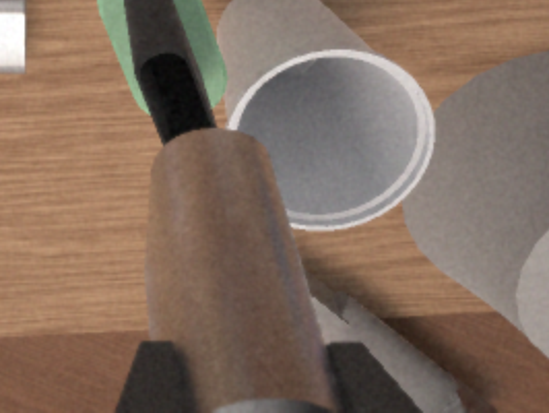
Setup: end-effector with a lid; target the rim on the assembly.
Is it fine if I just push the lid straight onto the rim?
Not yet. Swing the lid's back end 2 degrees to the right and 10 degrees nearer to the camera, pivoting on its leading end. Roll it 21 degrees anticlockwise, as seen from its back end. Then push it straight on.

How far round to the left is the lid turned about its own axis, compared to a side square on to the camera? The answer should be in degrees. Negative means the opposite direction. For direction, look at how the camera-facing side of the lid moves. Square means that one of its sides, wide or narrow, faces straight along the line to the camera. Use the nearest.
-12

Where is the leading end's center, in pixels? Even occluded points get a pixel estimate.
(204, 220)

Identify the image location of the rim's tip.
(181, 116)

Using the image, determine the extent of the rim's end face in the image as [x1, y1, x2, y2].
[134, 44, 225, 183]

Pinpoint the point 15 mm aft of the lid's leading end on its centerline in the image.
(233, 380)

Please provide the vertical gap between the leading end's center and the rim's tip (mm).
17 mm
